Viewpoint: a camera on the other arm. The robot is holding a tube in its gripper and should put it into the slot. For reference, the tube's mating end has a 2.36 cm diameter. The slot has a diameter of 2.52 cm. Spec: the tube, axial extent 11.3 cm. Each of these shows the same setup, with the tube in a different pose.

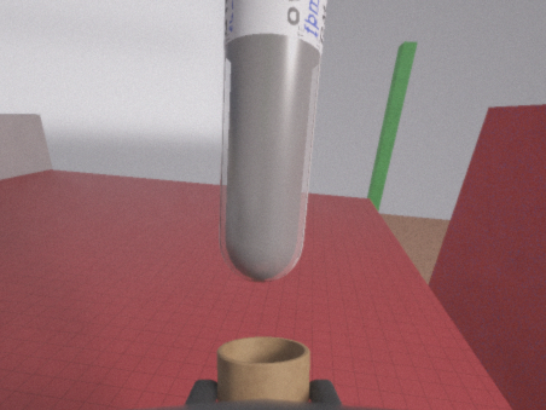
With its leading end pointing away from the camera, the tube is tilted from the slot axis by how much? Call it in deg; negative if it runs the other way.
8
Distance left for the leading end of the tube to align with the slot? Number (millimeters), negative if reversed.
-1.4

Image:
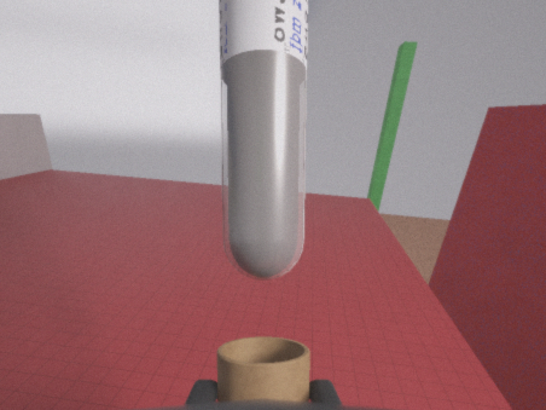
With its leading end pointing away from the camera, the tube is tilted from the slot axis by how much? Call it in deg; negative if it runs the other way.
0
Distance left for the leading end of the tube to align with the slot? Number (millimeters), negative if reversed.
0.0

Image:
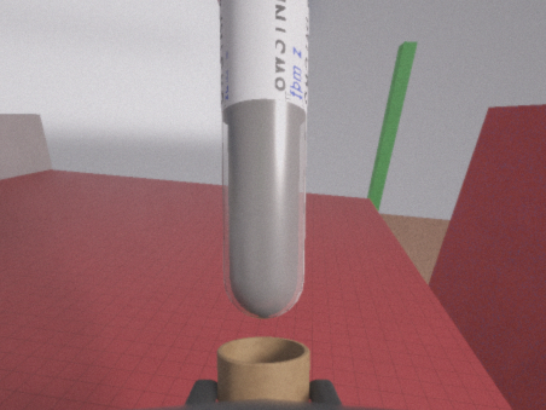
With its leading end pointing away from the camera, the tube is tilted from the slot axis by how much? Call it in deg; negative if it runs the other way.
0
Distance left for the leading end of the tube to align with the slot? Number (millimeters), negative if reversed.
0.1

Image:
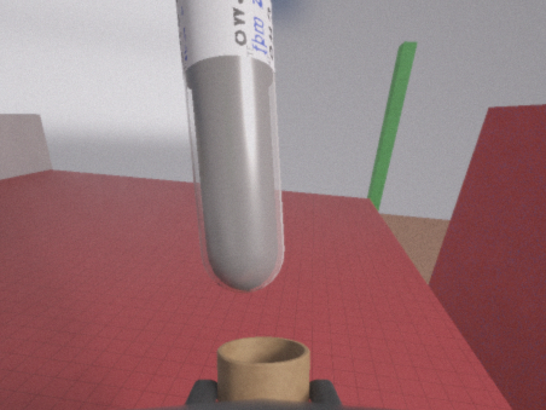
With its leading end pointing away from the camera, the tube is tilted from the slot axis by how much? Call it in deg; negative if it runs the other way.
2
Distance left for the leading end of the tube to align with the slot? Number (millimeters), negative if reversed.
-5.1

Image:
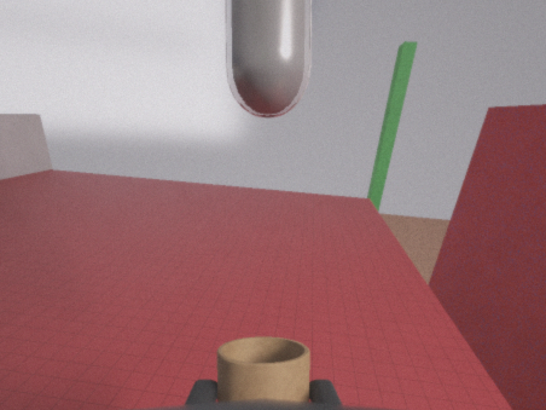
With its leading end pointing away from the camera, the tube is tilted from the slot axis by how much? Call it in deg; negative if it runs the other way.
0
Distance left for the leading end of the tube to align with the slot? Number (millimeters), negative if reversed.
1.3

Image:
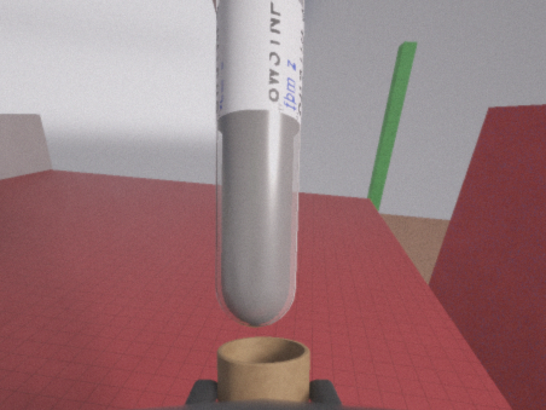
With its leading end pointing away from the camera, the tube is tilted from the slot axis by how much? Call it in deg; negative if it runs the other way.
-1
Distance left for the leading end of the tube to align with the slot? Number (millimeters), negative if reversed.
-2.5

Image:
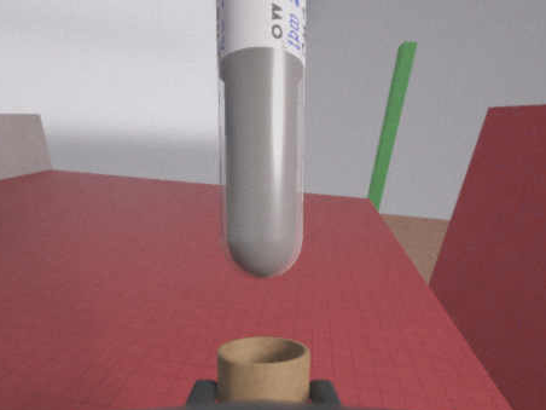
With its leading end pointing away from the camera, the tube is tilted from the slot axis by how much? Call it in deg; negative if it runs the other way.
0
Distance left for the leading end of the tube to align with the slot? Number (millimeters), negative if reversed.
-0.5

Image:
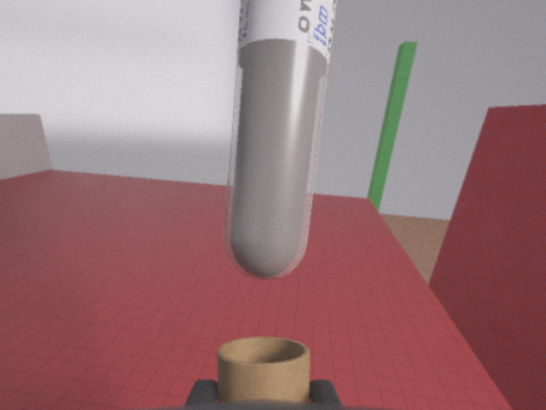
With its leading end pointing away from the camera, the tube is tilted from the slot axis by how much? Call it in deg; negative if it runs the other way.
4
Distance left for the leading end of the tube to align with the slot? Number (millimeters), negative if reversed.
-0.6
